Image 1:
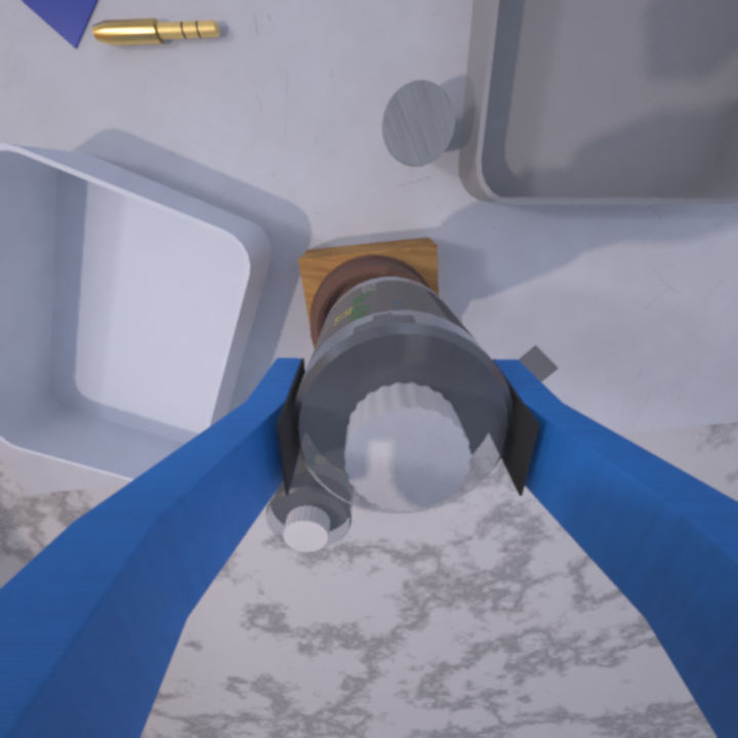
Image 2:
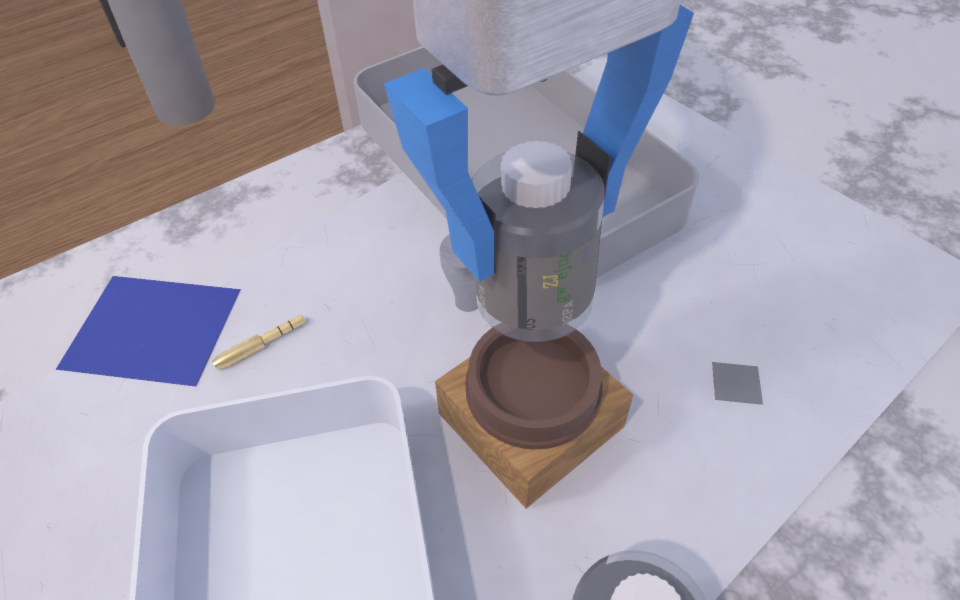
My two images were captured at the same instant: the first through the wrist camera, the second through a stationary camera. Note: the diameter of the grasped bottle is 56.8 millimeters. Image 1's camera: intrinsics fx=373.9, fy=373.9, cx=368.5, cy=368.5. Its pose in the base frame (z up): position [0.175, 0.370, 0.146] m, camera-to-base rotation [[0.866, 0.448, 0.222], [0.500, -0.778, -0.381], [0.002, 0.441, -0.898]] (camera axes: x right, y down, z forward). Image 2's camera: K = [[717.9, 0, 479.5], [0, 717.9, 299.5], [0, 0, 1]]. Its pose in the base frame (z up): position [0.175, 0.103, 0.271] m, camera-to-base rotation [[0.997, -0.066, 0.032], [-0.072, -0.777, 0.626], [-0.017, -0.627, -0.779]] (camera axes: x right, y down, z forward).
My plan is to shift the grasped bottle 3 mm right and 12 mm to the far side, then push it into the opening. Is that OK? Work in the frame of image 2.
No. That move goes the wrong way. Tilt the grasped bottle's back end 2° right and 3° to the near side, pivoting on its leading end. Shift the grasped bottle 3 mm right and 12 mm to the near side. Then push it straight in.
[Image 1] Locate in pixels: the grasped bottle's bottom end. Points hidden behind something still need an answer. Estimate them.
(388, 343)
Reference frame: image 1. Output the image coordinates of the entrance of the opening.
(374, 330)
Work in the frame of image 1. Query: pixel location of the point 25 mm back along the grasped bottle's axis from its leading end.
(392, 365)
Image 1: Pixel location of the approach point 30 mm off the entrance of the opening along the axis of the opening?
(375, 352)
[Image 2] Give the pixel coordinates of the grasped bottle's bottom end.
(534, 298)
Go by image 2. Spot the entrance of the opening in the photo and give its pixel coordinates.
(534, 368)
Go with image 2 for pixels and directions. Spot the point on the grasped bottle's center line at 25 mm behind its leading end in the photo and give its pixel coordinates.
(535, 262)
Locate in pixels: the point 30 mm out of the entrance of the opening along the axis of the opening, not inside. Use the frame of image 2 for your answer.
(537, 335)
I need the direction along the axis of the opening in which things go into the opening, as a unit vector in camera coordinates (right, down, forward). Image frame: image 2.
[0.02, 0.63, 0.78]
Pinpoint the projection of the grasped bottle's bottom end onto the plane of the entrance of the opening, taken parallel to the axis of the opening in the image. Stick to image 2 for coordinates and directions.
(531, 350)
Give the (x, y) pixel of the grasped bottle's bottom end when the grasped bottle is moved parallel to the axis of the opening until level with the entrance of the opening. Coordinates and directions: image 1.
(384, 312)
